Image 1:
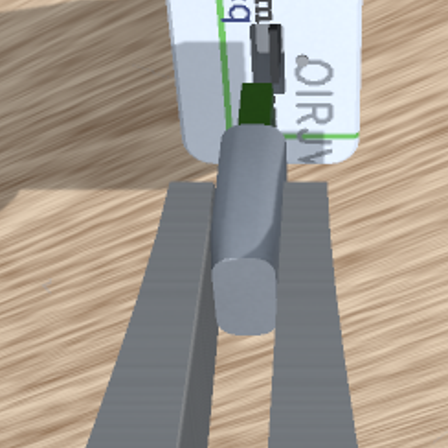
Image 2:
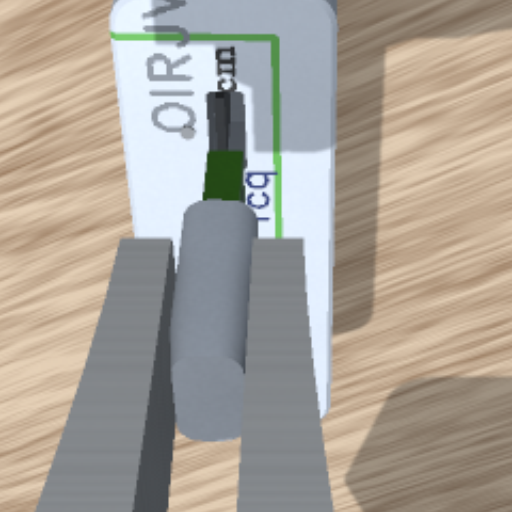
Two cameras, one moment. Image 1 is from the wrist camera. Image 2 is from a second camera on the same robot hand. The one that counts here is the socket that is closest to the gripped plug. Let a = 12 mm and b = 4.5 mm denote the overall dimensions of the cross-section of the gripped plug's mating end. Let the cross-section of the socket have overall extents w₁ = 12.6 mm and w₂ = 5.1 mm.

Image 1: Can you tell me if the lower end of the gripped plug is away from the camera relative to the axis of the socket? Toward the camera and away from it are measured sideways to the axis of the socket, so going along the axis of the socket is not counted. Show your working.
Image 1: tip at [259, 116], socket at [267, 60]
Image 2: tip at [227, 187], socket at [227, 131]
Let g be the gap along the axis, d the offset away from image 1's camera, and s the offset to the right in image 1
s ≈ -0.6 mm
In image 1 it looks 8.2 mm out along the axis: 0.54 g + 0.84 d = 8.2
In image 2 it looks 7.0 mm out along the axis: 0.56 g - 0.83 d = 7.0
Solving: g = 13.8 mm, d = 0.9 mm
Answer: Yes
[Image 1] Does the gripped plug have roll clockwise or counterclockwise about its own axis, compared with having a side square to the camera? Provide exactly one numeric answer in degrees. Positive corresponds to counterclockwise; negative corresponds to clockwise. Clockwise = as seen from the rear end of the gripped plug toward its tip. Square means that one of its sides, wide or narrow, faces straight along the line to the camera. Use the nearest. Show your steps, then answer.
Across its tip, its midline runs from [243, 116] to [274, 116]
Square to the camera, that would run from [243, 115] to [274, 118]
So it's rolled about 6° counterclockwise
Answer: 6
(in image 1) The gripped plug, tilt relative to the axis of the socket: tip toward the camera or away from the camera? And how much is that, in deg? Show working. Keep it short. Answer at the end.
Tip at [259, 116]
30 mm back along its center line: [248, 255]
If it were straight, that would be at [247, 255]
The difference has a component of 0.7 px toward the camera
At about 5.79 px/mm, that's 0.7 / 5.79 = 0.1 mm
Its rear end leans asin(0.1 / 30) = 0° that way
Answer: 0°
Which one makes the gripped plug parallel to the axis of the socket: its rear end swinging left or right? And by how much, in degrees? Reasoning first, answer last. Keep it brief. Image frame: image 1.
Tip at [259, 116]
30 mm back along its center line: [248, 255]
If it were straight, that would be at [247, 255]
The difference has a component of 1.0 px right
At about 7.87 px/mm, that's 1.0 / 7.87 = 0.1 mm
Its rear end leans asin(0.1 / 30) = 0° that way
Answer: 0°
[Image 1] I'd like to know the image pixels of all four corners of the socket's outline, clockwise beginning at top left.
[249, 24], [283, 24], [285, 94], [253, 94]
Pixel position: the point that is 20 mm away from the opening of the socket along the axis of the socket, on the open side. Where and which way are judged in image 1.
[261, 138]
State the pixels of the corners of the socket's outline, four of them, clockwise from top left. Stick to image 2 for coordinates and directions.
[205, 91], [244, 92], [247, 169], [210, 169]
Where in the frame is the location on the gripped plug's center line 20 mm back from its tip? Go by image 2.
[218, 290]
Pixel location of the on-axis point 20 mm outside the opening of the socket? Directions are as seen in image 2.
[219, 223]
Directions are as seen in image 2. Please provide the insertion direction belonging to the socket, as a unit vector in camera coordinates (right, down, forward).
[0.00, -0.70, 0.72]
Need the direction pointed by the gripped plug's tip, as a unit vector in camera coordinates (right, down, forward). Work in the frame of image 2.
[0.00, -0.70, 0.71]
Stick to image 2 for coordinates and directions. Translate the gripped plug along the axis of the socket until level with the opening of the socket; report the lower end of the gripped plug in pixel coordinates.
[232, 126]
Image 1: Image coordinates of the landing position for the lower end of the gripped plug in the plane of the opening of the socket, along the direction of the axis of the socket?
[263, 64]
